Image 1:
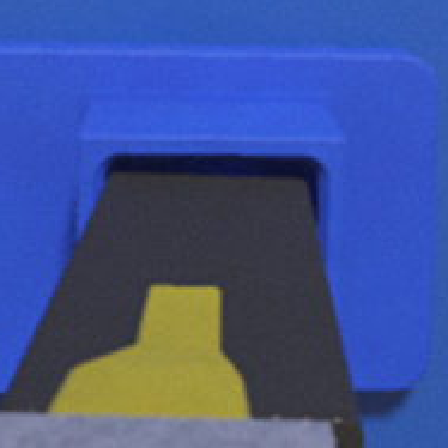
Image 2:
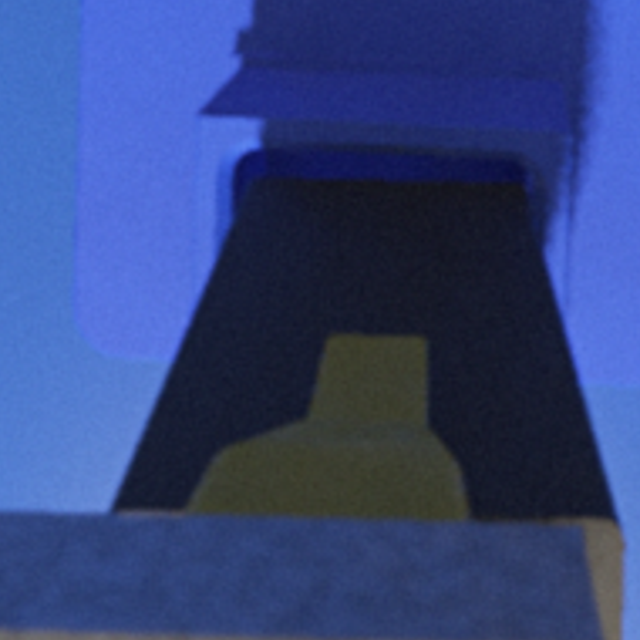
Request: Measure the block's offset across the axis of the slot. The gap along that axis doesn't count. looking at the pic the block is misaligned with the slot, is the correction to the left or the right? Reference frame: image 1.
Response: to the right

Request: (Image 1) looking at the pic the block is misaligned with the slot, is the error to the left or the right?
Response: to the left

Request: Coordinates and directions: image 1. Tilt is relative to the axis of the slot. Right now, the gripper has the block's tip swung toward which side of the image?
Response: Right

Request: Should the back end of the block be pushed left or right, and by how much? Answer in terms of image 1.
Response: Right, 4°
